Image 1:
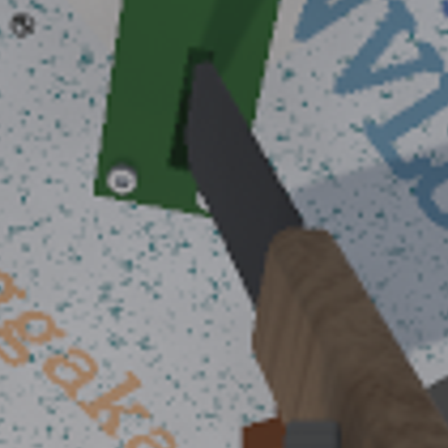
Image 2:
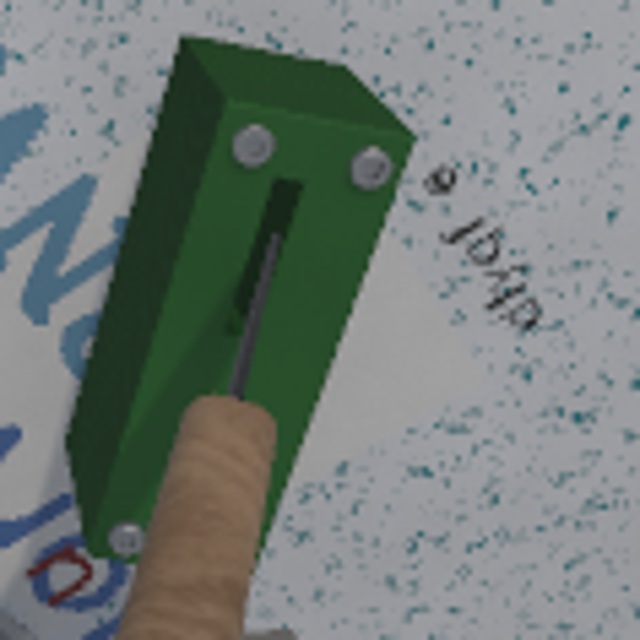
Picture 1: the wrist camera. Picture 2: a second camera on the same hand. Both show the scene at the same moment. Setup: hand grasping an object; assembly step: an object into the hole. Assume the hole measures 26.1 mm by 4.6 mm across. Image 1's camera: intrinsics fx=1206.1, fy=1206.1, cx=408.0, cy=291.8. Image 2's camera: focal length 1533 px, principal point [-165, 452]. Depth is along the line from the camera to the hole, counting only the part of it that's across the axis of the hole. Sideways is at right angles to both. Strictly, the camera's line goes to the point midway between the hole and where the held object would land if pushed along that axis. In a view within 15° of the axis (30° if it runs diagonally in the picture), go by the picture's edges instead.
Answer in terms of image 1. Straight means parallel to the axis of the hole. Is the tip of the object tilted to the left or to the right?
The tip is tilted to the left.
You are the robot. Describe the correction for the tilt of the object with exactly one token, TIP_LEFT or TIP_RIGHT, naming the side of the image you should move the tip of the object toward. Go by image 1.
TIP_RIGHT
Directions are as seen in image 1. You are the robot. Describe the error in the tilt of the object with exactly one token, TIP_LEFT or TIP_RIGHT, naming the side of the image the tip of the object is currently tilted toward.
TIP_LEFT
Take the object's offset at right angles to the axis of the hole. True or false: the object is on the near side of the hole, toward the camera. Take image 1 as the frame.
True
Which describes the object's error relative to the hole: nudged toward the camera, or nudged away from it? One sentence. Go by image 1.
It's nudged toward the camera.
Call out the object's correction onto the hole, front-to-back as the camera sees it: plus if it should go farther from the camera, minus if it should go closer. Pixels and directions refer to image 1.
+3.4 mm
